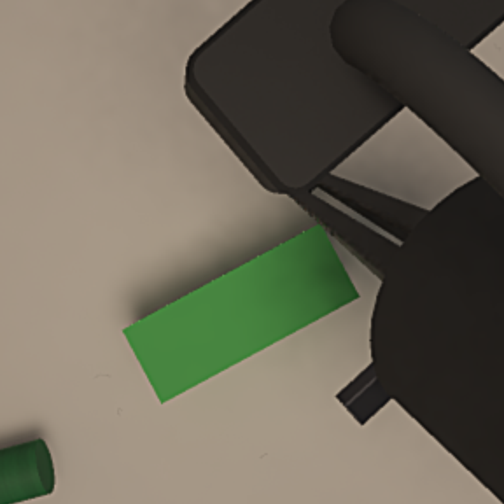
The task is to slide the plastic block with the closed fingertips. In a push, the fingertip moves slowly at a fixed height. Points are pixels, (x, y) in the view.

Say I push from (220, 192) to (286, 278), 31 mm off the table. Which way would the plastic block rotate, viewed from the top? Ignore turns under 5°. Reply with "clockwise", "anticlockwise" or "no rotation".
clockwise

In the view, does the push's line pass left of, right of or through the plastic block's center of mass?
Right of it

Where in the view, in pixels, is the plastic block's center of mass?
(239, 311)

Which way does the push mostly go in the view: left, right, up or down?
down
